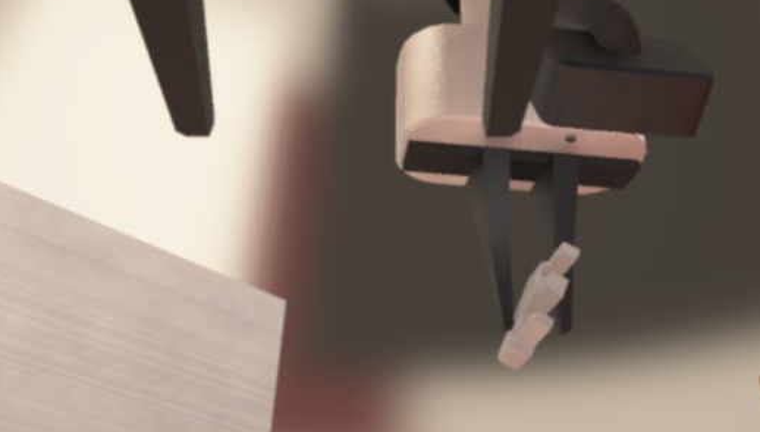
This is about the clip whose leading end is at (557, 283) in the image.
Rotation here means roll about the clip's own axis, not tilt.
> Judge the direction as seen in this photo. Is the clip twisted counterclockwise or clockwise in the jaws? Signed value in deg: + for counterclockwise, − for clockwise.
-25
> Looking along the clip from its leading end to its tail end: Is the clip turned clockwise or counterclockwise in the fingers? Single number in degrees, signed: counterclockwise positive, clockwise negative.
-25
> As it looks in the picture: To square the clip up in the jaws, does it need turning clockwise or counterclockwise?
counterclockwise
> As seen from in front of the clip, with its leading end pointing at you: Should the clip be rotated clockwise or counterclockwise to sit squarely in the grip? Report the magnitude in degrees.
counterclockwise, 25 degrees
